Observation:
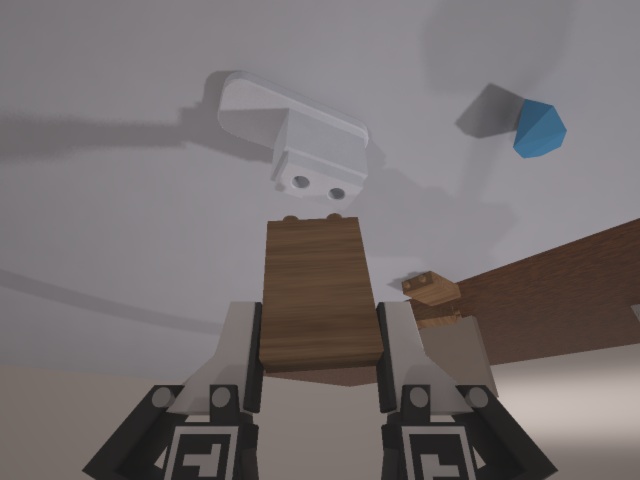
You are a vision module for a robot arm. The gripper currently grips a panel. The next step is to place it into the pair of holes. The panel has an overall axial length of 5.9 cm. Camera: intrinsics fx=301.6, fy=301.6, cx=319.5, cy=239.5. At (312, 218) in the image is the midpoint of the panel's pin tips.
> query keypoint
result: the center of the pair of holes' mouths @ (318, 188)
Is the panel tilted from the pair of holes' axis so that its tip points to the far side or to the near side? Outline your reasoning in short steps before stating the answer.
If it were straight, the panel would be seen about 53° from end-on
It's seen about 47° from end-on
Its rear end leans 53 - 47 = 6° to the near side, so its tip points to the far side
=> Far side

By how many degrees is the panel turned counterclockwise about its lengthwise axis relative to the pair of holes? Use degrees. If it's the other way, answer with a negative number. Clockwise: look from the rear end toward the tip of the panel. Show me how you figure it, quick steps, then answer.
Across its tip, its midline runs from (282, 220) to (341, 217)
Matched to the pair of holes, that would run from (284, 211) to (338, 225)
So it's rolled about 25° counterclockwise
=> 25

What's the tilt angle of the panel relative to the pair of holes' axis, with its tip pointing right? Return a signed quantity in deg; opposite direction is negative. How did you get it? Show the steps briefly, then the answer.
Tip at (312, 218)
50 mm back along its center line: (320, 334)
If it were straight, that would be at (310, 340)
The difference has a component of 9.7 px right
At about 3.1 px/mm, that's 9.7 / 3.1 = 3.1 mm
Its rear end leans asin(3.1 / 50) = 4° that way, so its tip points left
=> -4

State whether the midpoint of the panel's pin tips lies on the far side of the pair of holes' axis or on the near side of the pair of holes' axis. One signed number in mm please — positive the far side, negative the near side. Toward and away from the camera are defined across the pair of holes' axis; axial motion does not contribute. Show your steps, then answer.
Tip at (312, 218), pair of holes at (318, 188)
Gap along the axis ≈ 18.5 mm
Pushed straight in, it lands at (313, 186)
Its miss has a component of 2.7 px to the near side
Scale that way ≈ 1.52 px/mm
Offset = 2.7 / 1.52 = 1.8 mm
=> -1.8
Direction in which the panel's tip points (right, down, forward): [-0.06, -0.78, 0.63]
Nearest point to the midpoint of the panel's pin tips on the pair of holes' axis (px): (318, 221)
